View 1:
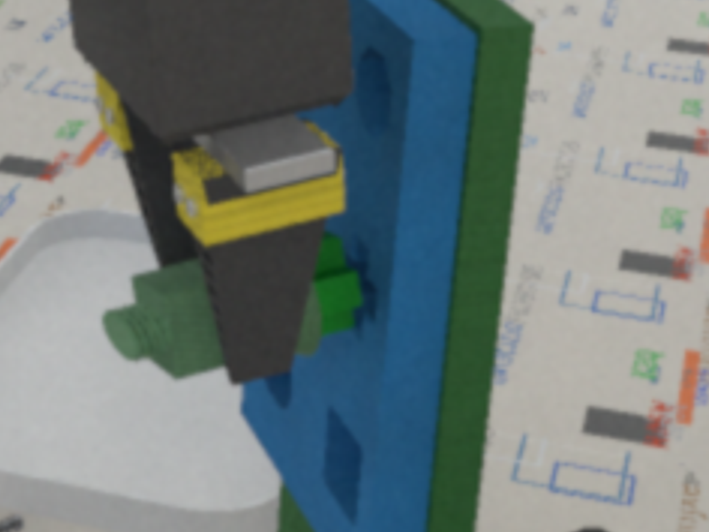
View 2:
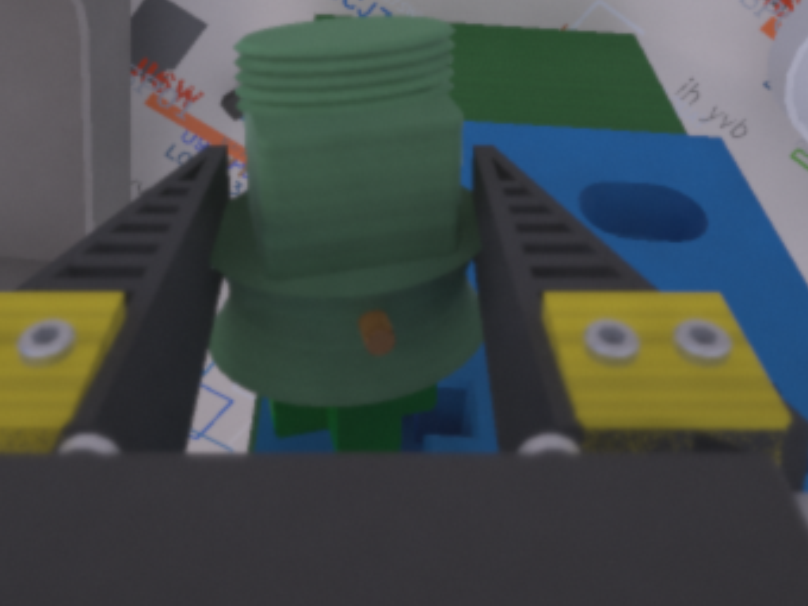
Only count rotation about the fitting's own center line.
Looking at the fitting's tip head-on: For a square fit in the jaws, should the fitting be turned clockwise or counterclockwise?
Counterclockwise
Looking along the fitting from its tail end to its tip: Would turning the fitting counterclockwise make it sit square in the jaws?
No
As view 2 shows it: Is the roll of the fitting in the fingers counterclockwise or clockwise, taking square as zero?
Counterclockwise
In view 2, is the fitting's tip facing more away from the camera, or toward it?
Away
